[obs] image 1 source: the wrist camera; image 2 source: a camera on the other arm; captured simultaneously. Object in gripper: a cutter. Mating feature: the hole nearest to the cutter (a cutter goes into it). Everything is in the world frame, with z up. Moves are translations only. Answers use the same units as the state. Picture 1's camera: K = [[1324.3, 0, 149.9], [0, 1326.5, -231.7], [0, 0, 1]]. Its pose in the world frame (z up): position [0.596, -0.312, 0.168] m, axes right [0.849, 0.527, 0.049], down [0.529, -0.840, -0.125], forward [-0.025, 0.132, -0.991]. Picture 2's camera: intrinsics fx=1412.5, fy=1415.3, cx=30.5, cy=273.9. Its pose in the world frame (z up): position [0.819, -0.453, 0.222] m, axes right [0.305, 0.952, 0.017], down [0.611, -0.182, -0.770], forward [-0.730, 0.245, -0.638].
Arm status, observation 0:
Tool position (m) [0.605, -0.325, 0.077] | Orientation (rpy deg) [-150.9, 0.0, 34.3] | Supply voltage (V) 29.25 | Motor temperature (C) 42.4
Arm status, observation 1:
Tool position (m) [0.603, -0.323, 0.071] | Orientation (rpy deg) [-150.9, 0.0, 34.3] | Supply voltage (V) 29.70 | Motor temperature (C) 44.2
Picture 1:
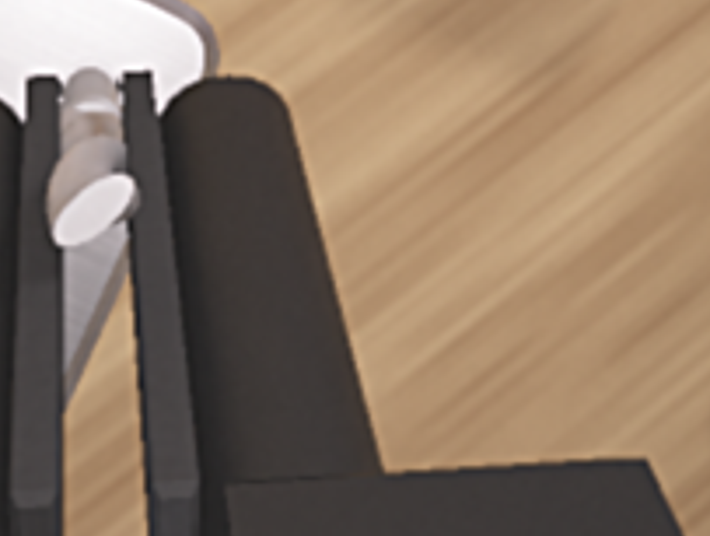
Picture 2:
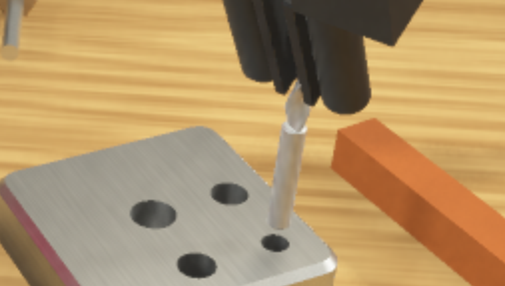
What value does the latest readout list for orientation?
[-150.9, 0.0, 34.3]
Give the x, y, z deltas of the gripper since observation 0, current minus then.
[-0.002, 0.002, -0.006]
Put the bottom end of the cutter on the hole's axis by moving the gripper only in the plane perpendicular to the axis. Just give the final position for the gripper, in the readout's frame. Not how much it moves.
[0.603, -0.323, 0.071]
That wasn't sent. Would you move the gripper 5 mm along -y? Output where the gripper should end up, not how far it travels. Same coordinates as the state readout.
[0.603, -0.328, 0.071]
